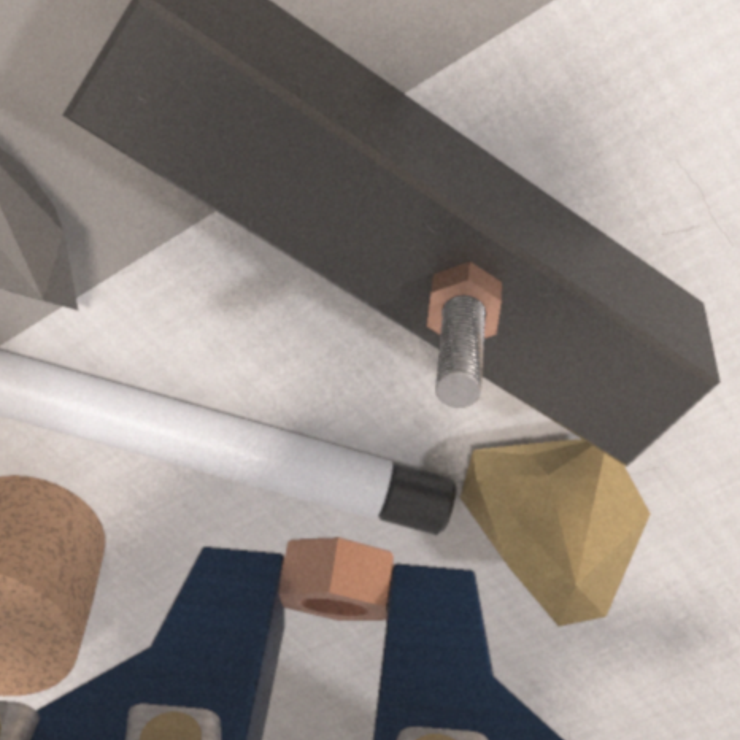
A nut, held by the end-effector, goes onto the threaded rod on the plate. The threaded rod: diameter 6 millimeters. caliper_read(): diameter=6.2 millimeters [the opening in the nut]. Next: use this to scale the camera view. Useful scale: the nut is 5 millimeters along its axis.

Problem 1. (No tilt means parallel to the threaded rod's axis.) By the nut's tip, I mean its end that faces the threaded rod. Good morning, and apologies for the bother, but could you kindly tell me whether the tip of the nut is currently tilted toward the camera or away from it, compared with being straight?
Toward
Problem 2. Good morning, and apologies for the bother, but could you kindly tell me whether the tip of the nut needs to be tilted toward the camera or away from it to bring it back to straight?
Away
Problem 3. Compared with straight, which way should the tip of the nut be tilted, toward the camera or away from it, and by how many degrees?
Away from the camera, 30°
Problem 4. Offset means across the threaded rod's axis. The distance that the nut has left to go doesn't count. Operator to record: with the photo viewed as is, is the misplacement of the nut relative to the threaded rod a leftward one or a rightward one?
Leftward
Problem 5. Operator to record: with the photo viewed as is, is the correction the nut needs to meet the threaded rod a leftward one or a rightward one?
Rightward
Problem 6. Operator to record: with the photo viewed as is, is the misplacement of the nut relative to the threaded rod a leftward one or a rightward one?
Leftward
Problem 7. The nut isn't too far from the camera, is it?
No, it isn't.
